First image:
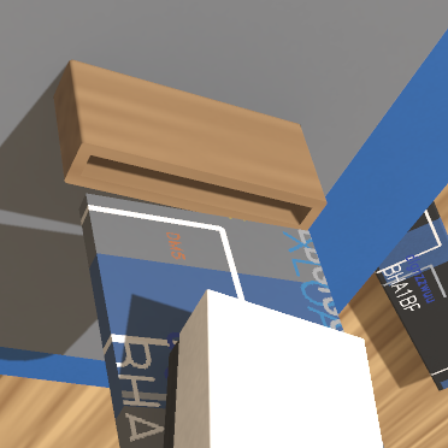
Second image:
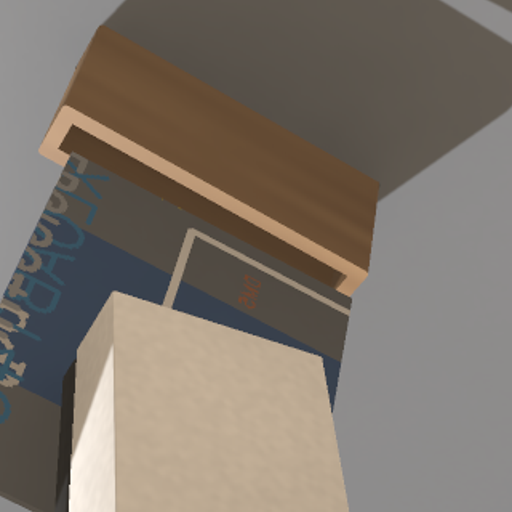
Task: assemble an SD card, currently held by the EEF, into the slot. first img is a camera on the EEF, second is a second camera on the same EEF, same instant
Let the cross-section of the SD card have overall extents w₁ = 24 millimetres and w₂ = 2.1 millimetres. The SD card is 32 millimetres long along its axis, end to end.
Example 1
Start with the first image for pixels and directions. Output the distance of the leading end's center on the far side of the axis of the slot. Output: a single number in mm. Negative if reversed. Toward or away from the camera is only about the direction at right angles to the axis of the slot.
0.3
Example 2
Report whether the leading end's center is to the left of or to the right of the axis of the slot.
Left
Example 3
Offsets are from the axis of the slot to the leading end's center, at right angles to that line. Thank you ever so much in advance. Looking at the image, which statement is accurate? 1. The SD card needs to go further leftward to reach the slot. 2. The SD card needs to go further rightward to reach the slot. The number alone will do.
2
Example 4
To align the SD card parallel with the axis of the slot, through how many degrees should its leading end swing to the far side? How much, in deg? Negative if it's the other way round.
1
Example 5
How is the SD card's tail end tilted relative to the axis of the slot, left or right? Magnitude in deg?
Right, 1°
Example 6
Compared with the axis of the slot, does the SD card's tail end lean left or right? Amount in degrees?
Right, 1°
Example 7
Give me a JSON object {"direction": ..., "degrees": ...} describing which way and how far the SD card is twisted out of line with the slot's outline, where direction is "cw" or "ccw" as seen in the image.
{"direction": "ccw", "degrees": 2}
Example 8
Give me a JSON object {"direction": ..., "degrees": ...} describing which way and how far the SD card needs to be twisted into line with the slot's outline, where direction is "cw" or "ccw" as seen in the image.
{"direction": "cw", "degrees": 2}
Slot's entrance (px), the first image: (202, 192)
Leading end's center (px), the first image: (199, 219)
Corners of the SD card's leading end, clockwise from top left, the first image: (85, 191), (308, 229), (299, 243), (78, 207)
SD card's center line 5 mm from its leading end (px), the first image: (209, 256)
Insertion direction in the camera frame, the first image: [-0.19, -0.79, 0.58]
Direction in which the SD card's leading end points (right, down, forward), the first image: [-0.21, -0.79, 0.57]
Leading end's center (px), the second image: (209, 234)
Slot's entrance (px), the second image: (204, 213)
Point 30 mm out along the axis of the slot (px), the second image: (123, 501)
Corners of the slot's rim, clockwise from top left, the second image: (72, 123), (347, 276), (329, 297), (57, 148)
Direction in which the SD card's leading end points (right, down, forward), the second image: [0.21, -0.66, 0.72]
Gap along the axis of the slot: 3.1 mm
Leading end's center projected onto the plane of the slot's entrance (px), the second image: (215, 210)
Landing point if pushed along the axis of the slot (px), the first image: (193, 196)
